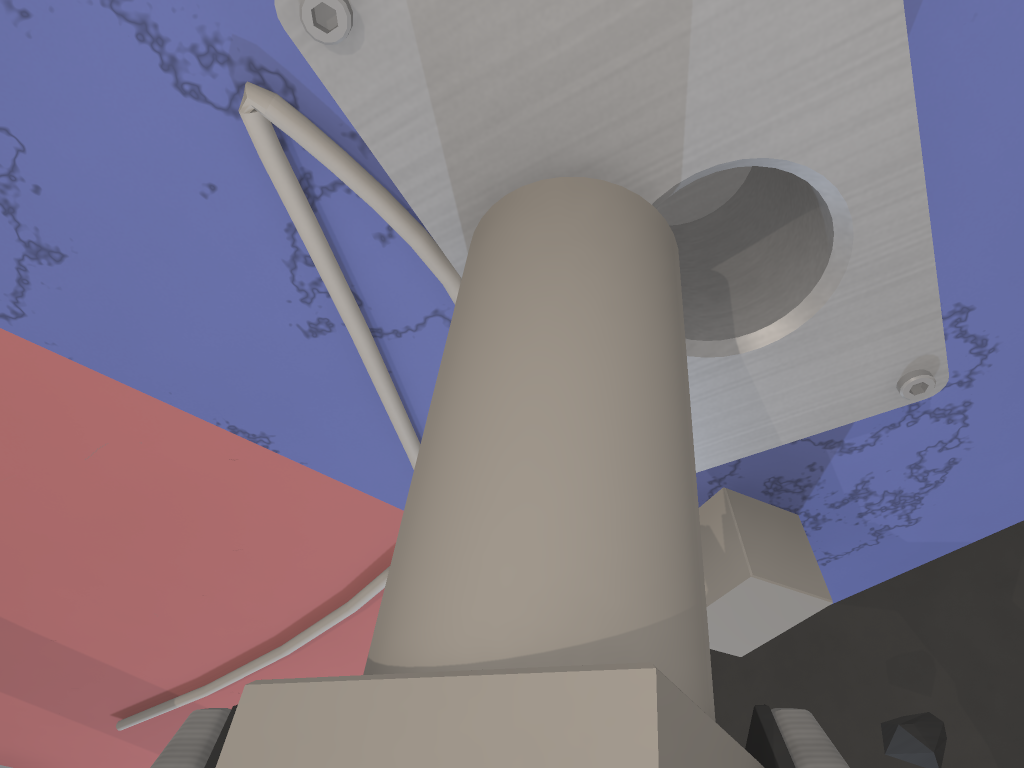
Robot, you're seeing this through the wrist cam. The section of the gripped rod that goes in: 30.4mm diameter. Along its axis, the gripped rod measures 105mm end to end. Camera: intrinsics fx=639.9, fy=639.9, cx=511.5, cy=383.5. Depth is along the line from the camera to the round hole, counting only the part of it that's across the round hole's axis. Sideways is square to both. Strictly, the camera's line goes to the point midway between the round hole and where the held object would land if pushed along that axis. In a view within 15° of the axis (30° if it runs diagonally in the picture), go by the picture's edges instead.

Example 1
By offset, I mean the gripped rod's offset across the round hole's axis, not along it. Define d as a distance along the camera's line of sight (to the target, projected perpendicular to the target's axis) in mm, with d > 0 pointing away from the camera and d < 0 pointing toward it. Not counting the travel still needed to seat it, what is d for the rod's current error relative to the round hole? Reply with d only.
-11
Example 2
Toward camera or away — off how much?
11 mm toward the camera.
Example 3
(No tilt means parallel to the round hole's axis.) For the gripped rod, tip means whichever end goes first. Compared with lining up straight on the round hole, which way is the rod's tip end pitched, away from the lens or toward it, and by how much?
Toward the lens, 5°
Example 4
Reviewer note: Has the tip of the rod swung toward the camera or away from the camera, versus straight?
The tip has swung 5° toward the camera.
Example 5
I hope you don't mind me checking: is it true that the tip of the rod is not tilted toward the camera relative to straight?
No
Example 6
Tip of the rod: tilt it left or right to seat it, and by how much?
Left by 9°
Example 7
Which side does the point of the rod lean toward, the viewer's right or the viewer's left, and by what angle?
The viewer's right, 9°
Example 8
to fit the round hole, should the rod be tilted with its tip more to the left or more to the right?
left
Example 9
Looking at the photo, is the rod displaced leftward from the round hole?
Yes
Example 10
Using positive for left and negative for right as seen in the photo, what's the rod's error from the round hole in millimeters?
+22 mm
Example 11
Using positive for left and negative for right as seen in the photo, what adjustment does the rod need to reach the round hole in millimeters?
-22 mm
